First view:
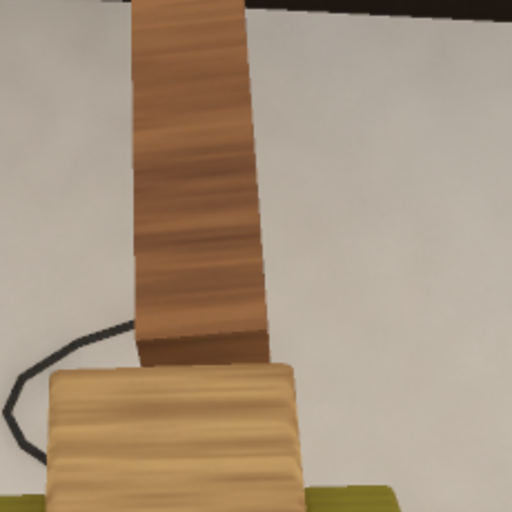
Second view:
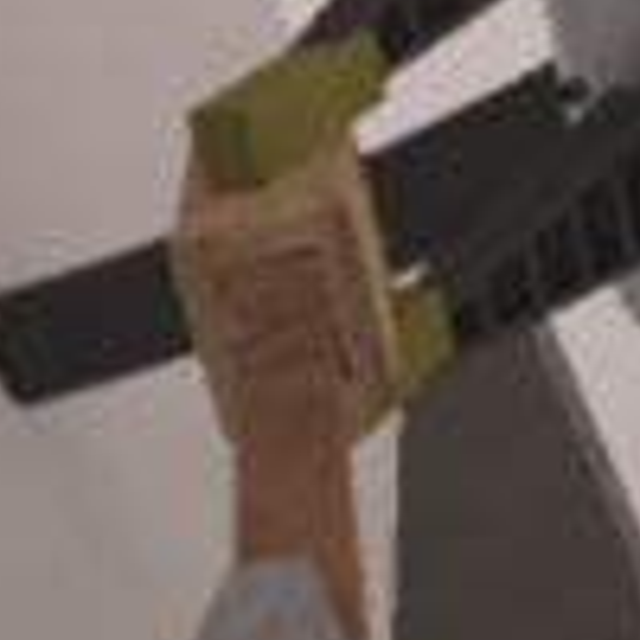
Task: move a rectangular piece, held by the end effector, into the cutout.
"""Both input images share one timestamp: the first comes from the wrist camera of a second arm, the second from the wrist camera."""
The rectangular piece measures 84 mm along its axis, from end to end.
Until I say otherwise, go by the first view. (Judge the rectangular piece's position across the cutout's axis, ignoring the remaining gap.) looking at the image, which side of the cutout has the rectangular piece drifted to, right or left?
right

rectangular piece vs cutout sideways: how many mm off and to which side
3.6 mm, right

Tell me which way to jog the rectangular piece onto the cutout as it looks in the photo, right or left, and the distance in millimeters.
Left, 3.6 millimeters

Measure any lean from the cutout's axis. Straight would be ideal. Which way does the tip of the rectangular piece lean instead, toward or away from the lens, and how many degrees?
Away from the lens, 2°

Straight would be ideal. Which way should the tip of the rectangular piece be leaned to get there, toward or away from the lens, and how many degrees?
Toward the lens, 2°

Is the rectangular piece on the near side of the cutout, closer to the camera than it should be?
Yes
